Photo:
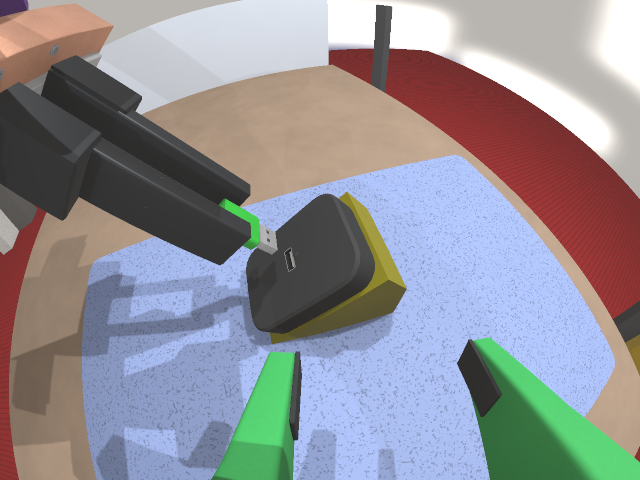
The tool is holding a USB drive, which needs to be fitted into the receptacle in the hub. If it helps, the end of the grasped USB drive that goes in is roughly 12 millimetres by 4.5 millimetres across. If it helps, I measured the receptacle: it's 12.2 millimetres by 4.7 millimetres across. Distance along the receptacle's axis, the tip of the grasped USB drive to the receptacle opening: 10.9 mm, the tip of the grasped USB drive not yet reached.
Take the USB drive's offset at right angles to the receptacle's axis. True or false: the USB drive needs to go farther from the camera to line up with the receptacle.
False
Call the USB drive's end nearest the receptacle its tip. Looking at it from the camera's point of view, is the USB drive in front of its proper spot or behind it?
behind
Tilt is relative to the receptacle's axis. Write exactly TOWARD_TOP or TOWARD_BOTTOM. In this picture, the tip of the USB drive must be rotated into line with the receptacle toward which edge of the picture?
TOWARD_TOP
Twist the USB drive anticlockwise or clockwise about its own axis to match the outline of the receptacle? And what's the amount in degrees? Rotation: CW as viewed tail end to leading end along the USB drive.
0°
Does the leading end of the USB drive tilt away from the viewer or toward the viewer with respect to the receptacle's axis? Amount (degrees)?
toward, 3°
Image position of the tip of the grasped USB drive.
(273, 243)
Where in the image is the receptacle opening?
(289, 259)
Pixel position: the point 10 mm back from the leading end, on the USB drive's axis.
(258, 235)
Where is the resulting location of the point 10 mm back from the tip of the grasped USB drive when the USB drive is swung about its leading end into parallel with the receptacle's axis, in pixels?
(258, 236)
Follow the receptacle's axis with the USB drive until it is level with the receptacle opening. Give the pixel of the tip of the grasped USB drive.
(289, 250)
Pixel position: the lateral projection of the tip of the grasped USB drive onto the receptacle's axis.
(274, 253)
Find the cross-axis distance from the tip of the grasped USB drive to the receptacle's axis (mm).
5.5 mm
